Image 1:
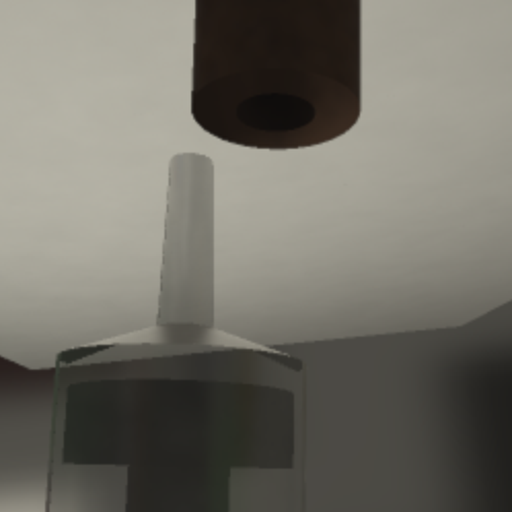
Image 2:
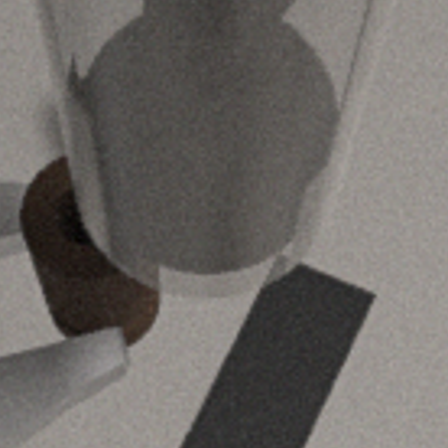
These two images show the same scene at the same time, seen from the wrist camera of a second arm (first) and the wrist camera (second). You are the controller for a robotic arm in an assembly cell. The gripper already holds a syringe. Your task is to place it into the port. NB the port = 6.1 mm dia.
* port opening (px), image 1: (275, 113)
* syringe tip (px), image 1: (191, 161)
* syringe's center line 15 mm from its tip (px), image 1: (184, 329)
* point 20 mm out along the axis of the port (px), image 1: (270, 376)
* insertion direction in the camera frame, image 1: [0.02, -0.98, 0.18]
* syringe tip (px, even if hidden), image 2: (201, 258)
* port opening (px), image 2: (87, 215)
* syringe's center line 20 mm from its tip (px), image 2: (206, 158)
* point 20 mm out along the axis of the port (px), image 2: (66, 107)
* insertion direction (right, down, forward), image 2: [0.00, 0.17, 0.99]
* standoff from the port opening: 0 mm
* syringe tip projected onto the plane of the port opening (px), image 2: (201, 259)
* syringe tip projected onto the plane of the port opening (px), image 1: (191, 160)
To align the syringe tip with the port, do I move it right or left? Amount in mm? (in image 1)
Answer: 7 mm right
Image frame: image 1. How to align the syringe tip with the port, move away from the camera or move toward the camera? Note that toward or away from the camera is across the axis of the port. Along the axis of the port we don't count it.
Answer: toward
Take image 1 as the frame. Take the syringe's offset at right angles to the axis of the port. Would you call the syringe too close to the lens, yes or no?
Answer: No
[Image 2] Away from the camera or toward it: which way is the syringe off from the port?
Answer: toward
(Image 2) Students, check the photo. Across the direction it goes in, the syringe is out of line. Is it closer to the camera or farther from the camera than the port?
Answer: Closer
